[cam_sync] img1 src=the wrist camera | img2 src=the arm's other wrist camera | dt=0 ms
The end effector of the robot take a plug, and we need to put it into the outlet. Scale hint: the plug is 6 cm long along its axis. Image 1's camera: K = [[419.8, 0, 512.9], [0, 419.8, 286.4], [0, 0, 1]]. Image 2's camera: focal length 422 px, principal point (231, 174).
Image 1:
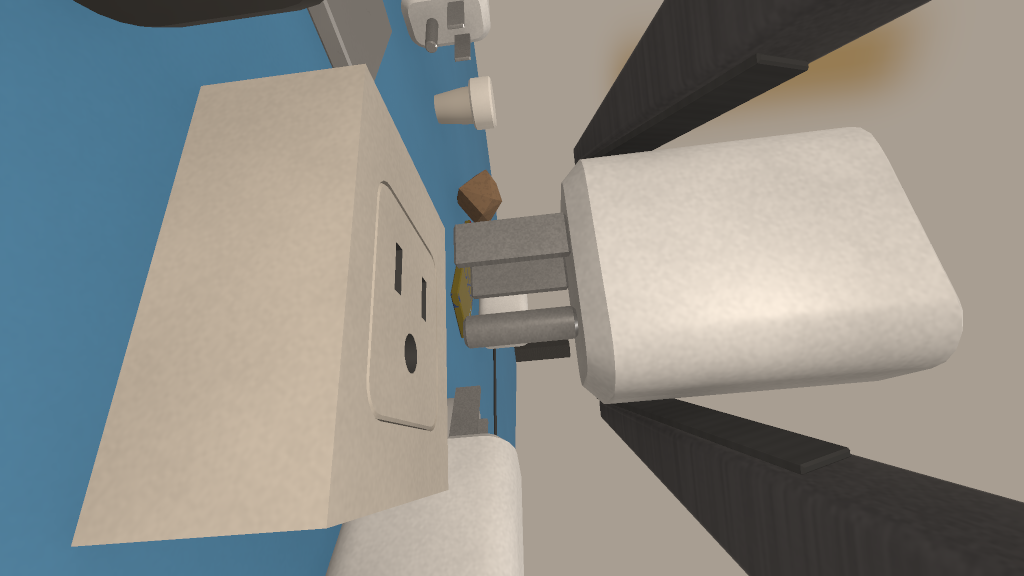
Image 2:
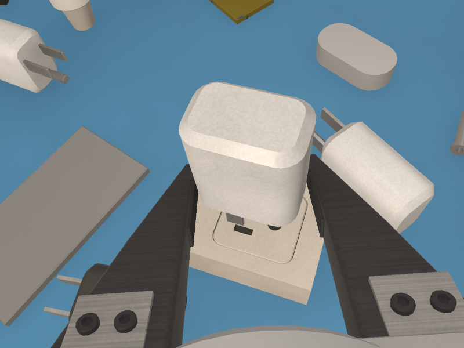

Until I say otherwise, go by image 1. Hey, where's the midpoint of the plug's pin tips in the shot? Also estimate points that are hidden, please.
(464, 295)
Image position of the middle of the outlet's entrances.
(411, 315)
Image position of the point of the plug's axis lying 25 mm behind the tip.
(629, 278)
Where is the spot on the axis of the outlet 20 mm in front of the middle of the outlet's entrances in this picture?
(541, 302)
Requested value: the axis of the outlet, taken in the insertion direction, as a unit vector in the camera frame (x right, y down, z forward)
[-0.99, 0.10, 0.06]
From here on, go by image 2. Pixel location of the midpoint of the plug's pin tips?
(254, 211)
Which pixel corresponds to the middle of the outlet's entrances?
(260, 219)
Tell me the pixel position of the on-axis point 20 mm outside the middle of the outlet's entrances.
(259, 196)
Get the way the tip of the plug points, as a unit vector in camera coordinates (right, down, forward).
[0.08, 0.49, 0.87]
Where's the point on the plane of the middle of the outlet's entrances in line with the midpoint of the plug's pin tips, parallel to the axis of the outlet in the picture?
(254, 219)
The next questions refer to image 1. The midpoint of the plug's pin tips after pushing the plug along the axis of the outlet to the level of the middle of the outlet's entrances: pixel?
(410, 301)
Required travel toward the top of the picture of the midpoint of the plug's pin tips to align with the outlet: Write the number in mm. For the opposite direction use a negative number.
-2.3
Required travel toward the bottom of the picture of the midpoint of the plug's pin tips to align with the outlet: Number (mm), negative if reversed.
+2.3
